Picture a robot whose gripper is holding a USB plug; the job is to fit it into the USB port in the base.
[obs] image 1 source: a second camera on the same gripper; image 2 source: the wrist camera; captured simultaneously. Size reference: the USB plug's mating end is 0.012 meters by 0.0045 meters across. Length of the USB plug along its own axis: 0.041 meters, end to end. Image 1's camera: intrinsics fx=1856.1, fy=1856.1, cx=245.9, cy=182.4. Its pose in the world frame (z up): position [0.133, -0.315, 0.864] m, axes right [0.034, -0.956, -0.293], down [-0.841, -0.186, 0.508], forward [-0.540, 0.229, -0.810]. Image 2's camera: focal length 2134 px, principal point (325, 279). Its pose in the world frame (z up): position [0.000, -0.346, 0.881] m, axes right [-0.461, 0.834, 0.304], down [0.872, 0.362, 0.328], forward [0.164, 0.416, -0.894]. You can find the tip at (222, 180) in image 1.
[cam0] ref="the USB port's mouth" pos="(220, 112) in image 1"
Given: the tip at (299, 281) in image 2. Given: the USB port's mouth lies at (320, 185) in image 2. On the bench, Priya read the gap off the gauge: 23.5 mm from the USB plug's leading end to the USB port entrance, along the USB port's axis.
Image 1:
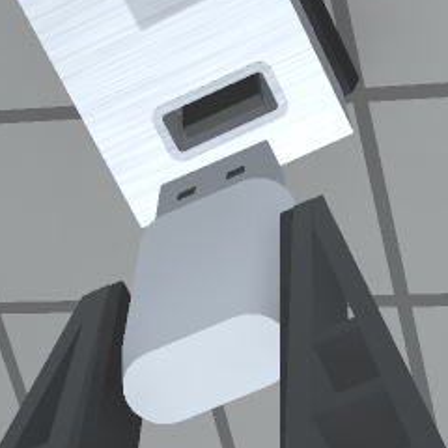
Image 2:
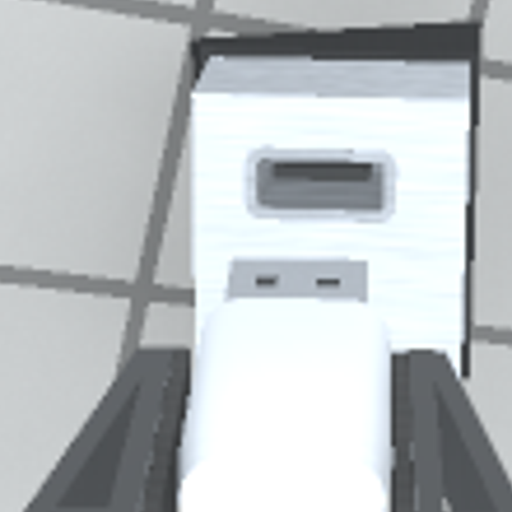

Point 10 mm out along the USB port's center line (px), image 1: (223, 144)
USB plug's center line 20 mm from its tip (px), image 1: (215, 263)
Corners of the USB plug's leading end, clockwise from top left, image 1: (159, 184), (267, 138), (285, 176), (178, 222)
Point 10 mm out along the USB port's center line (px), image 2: (312, 217)
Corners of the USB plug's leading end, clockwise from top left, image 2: (231, 256), (368, 258), (367, 306), (231, 304)
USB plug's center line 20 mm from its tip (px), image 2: (292, 376)
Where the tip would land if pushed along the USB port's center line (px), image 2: (319, 199)
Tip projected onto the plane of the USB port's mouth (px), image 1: (215, 100)

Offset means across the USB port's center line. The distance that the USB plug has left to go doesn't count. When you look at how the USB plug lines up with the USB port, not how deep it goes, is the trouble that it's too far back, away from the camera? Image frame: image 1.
No

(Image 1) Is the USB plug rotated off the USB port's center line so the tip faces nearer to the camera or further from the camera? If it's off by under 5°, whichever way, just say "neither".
neither

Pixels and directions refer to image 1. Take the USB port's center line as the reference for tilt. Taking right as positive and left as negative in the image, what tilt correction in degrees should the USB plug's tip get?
-4°

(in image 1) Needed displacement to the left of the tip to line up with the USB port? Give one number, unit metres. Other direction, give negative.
-0.0004

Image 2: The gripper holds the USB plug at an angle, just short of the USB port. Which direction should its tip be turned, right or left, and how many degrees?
Right, 3 degrees
